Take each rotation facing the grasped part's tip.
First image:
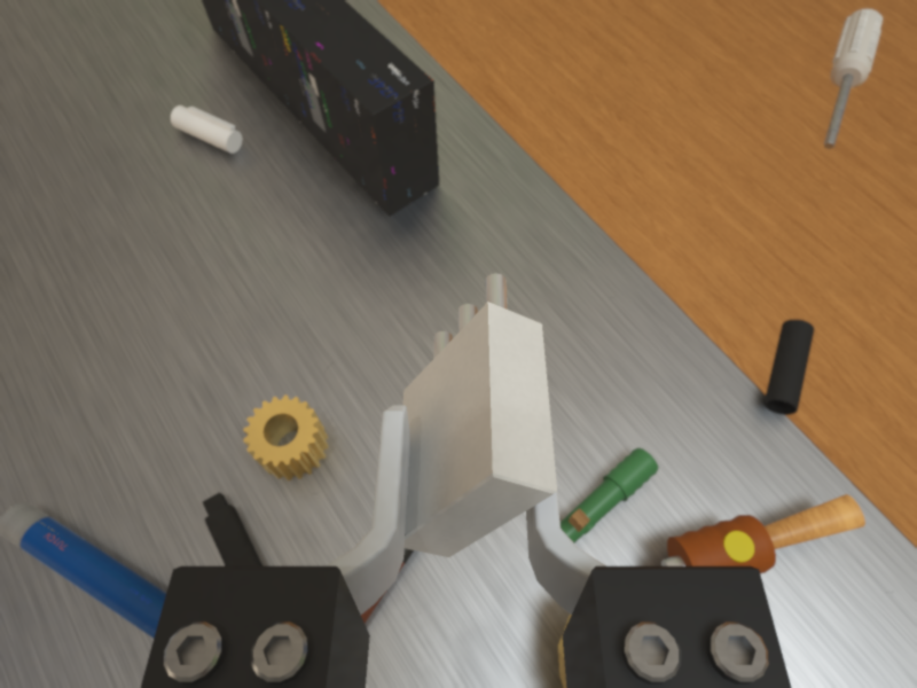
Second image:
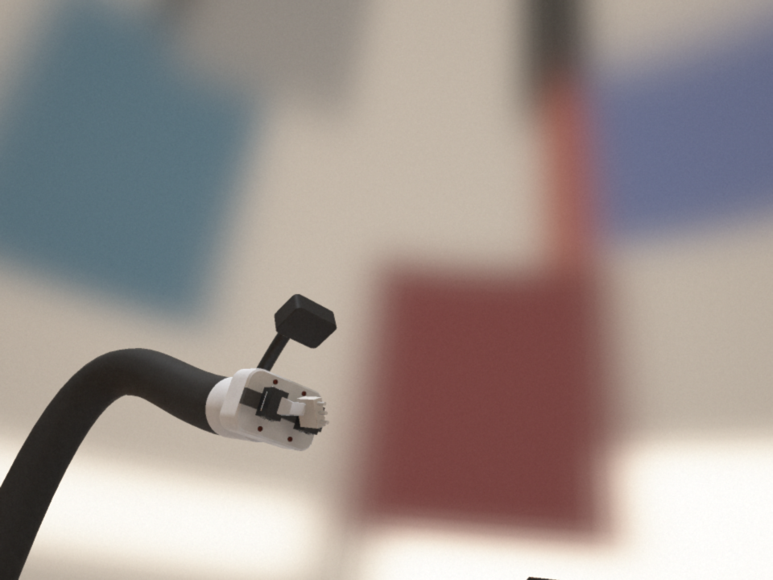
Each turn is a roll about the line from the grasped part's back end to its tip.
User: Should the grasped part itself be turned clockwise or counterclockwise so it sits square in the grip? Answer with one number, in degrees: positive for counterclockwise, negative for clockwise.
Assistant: -31
